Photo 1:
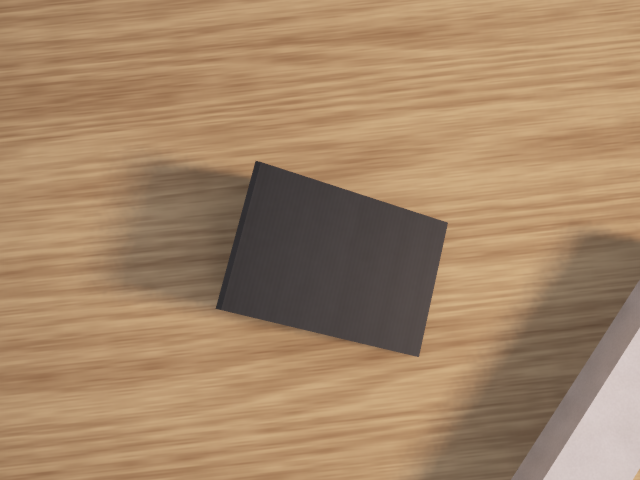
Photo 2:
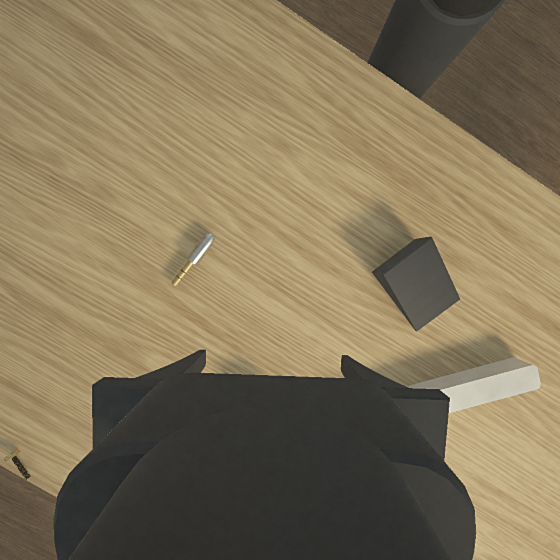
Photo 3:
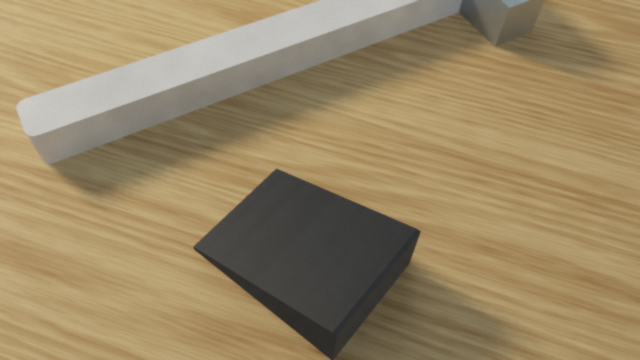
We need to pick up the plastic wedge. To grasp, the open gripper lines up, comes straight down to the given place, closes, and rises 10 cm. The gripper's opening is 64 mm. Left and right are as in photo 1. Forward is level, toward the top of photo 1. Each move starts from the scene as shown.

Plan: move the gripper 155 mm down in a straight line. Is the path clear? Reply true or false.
false

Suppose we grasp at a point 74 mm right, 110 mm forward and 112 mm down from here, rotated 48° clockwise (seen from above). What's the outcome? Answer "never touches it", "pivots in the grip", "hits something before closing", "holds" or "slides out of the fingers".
never touches it

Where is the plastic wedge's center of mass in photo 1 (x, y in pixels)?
(313, 257)
